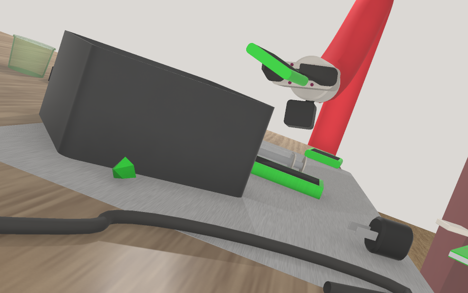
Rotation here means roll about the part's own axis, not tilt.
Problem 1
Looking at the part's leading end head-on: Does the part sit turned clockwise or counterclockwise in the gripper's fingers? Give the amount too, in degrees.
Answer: Clockwise, 29°
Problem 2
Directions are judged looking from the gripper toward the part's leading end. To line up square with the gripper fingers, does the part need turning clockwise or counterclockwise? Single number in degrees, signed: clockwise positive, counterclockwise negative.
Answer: 29
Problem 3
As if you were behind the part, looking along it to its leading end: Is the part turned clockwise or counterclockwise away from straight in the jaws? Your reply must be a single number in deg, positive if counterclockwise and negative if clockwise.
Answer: 29
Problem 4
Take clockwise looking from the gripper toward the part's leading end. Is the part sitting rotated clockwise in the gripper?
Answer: No
